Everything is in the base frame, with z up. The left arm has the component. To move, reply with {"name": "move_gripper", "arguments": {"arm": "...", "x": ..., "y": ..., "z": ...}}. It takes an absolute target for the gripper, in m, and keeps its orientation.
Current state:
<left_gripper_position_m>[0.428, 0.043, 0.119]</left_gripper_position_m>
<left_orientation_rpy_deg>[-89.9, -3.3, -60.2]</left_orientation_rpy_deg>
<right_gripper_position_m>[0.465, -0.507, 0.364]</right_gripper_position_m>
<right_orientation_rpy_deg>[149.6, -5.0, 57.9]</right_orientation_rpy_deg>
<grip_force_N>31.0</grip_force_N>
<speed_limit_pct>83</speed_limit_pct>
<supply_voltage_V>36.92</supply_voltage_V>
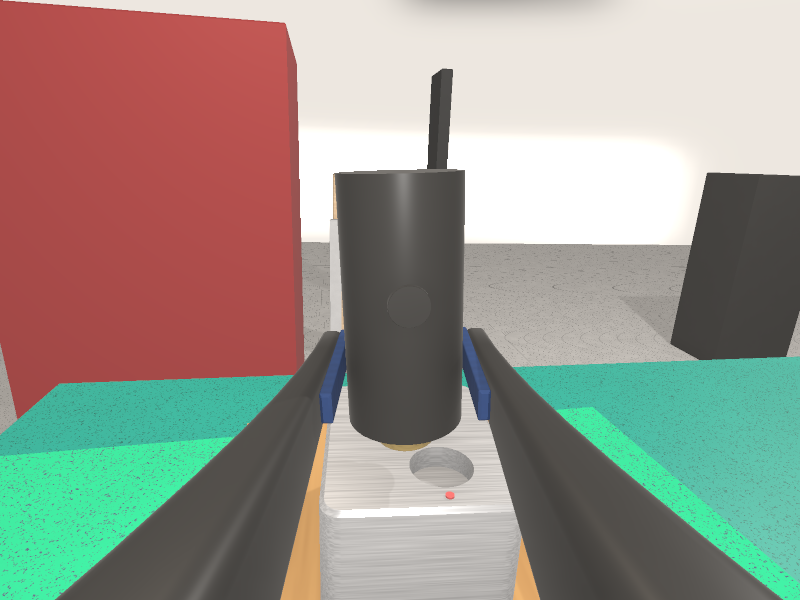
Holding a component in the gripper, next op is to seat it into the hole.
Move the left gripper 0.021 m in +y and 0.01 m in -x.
{"name": "move_gripper", "arguments": {"arm": "left", "x": 0.418, "y": 0.064, "z": 0.119}}

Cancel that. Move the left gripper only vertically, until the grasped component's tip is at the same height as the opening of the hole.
{"name": "move_gripper", "arguments": {"arm": "left", "x": 0.428, "y": 0.043, "z": 0.111}}
